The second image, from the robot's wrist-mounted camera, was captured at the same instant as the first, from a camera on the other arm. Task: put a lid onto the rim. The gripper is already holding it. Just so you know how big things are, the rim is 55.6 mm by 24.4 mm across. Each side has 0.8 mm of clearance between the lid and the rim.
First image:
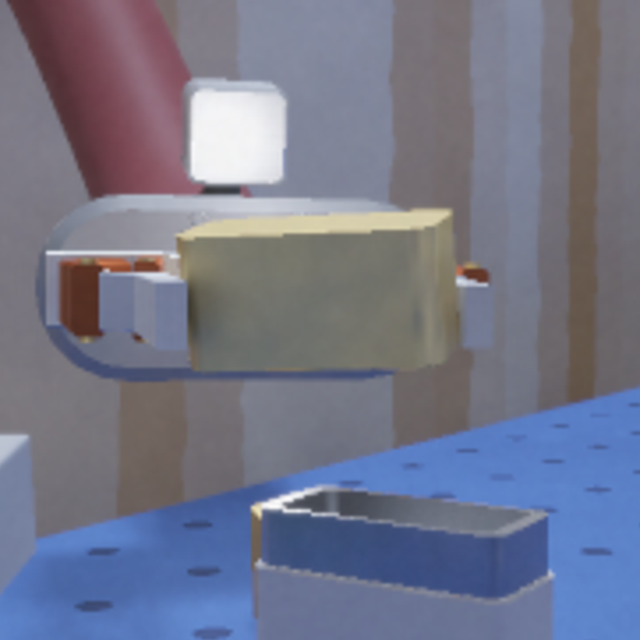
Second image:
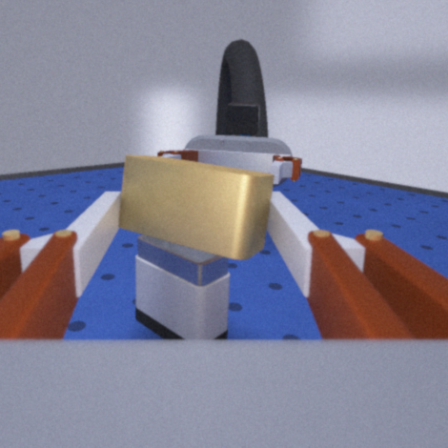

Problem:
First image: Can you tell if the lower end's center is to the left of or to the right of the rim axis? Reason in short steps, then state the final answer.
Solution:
Lower end at (327, 355), rim at (402, 509)
Gap along the axis ≈ 25.7 mm
Pushed straight on, it lands at (328, 462)
Its miss has a component of 73.9 px to the left
Scale that way ≈ 4.57 px/mm
Offset = 73.9 / 4.57 = 16.2 mm
Answer: left
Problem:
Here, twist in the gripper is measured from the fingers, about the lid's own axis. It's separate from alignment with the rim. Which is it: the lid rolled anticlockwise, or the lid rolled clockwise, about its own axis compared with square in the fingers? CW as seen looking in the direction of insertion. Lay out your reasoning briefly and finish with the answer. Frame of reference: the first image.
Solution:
Across its lower end, its midline runs from (206, 357) to (453, 352)
Square in the fingers, that would run from (197, 371) to (450, 339)
So it's rolled about 27° clockwise
Answer: clockwise
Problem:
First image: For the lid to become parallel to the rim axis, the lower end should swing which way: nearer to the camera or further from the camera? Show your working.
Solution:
If it were straight, the lid would be seen about 84° from end-on
It's seen about 77° from end-on
Its rear end leans 84 - 77 = 7° nearer to the camera, so its lower end points further from the camera
Answer: nearer
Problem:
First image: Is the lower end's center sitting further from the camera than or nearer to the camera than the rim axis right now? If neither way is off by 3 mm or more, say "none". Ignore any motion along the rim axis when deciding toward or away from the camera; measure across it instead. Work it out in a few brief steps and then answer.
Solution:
The first image: lower end at (327, 355), rim at (402, 509)
The second image: lower end at (189, 236), rim at (180, 244)
Let g be the gap along the axis, d the offset away from the first image's camera, and s the offset to the right in the first image
s ≈ -16.2 mm
In the first image it looks 36.1 mm out along the axis: 0.98 g + 0.22 d + 0.01 s = 36.1
In the second image it looks 3.7 mm out along the axis: 0.93 g - 0.36 d + 0.09 s = 3.7
Solving: g = 25.5 mm, d = 51.4 mm
Answer: further
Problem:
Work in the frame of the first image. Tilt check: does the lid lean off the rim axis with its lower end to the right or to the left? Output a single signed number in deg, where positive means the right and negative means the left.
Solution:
4
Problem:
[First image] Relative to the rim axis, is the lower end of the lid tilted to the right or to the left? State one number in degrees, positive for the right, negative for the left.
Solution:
4
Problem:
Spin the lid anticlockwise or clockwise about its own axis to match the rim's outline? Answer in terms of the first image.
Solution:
clockwise
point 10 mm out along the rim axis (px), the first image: (402, 460)
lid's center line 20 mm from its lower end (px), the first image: (319, 271)
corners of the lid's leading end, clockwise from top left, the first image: (182, 373), (227, 343), (465, 338), (440, 368)
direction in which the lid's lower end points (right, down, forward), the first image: [0.07, 0.97, 0.24]
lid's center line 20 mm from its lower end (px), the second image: (195, 190)
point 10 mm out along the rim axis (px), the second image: (181, 228)
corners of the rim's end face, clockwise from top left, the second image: (135, 237), (164, 228), (231, 253), (201, 266)
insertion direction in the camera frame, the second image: [-0.02, 0.98, 0.19]
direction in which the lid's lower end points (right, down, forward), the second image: [-0.12, 0.99, 0.09]
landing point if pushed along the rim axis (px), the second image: (188, 291)
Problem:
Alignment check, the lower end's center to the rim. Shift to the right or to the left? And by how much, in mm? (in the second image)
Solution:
left, 4.1 mm
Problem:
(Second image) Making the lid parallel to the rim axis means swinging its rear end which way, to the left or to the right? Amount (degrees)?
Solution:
left, 6°
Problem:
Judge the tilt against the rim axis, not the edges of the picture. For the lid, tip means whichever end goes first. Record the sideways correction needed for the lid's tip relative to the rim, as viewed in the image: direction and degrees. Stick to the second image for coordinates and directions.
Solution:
Right, 6°
